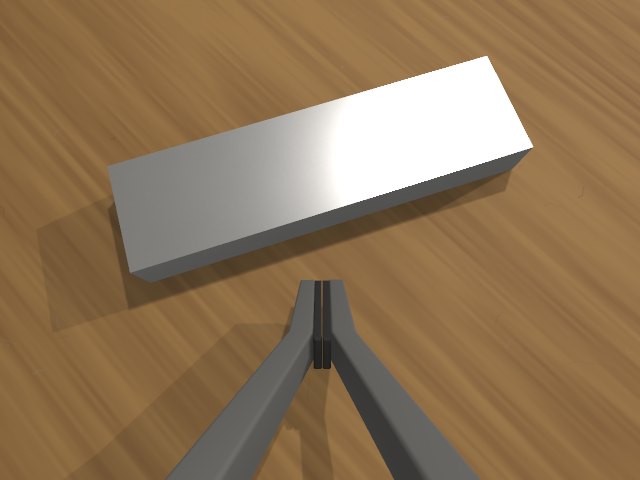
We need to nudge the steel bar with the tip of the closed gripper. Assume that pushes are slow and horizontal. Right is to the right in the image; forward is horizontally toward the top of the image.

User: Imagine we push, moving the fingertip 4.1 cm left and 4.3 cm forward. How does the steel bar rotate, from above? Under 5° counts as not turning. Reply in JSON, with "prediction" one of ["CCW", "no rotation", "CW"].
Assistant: {"prediction": "CW"}

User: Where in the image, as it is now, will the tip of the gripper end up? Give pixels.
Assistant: (194, 162)
